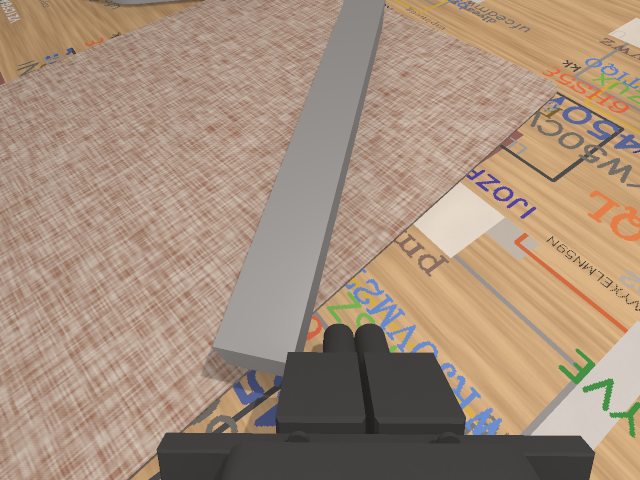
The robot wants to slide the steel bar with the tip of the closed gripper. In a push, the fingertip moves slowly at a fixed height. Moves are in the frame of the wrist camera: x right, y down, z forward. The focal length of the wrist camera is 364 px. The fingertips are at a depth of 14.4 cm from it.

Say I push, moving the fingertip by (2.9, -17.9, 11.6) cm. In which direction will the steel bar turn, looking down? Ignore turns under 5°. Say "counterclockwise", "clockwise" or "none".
none

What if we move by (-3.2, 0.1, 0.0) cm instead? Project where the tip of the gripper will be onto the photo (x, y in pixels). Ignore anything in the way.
(273, 344)
